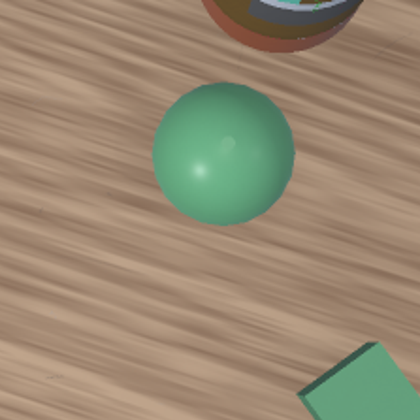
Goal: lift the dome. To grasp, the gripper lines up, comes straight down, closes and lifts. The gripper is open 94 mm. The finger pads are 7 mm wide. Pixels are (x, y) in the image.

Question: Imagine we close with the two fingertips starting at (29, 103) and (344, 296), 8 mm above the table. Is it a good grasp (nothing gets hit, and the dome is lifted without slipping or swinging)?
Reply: No.
